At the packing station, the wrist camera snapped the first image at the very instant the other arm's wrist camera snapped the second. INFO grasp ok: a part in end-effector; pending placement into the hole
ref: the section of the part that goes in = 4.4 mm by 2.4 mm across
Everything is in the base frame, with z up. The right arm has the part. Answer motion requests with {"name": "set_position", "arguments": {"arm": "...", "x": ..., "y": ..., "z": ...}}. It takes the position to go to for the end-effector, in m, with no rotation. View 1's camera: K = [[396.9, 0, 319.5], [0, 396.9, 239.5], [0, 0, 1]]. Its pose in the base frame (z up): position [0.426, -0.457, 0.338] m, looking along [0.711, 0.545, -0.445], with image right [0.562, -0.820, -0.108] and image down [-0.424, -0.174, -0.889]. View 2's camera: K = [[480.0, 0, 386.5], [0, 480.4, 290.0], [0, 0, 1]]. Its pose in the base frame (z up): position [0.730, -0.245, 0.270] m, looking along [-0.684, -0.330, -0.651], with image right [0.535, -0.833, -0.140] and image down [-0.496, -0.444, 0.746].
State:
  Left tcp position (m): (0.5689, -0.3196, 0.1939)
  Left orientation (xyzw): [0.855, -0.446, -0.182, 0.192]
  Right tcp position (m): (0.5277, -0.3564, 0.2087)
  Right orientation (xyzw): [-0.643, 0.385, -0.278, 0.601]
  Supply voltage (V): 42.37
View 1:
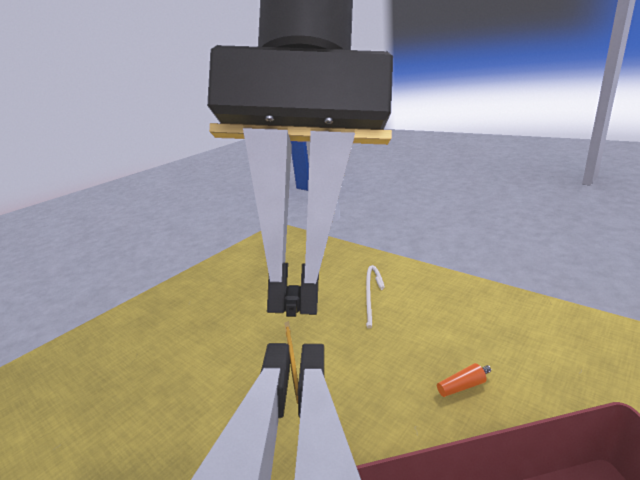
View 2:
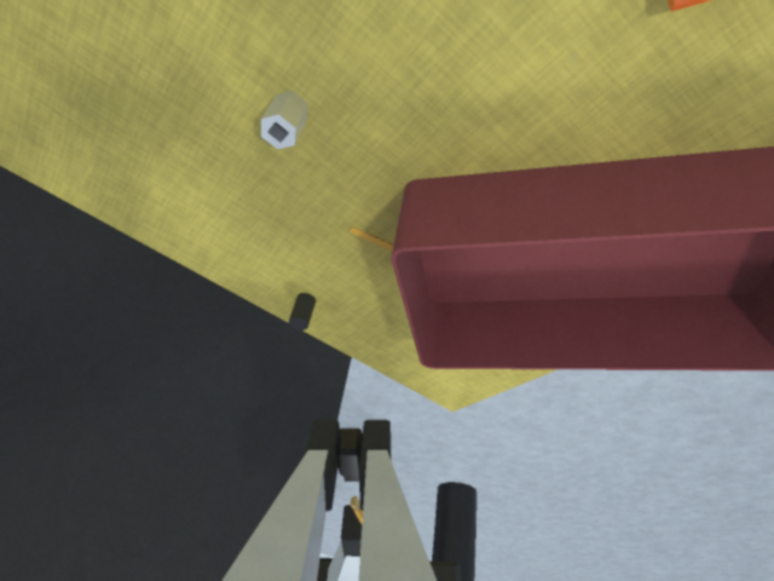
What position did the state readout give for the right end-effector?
(0.5277, -0.3564, 0.2087)

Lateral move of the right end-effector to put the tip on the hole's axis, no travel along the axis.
{"name": "set_position", "arguments": {"arm": "right", "x": 0.5276, "y": -0.3569, "z": 0.2061}}
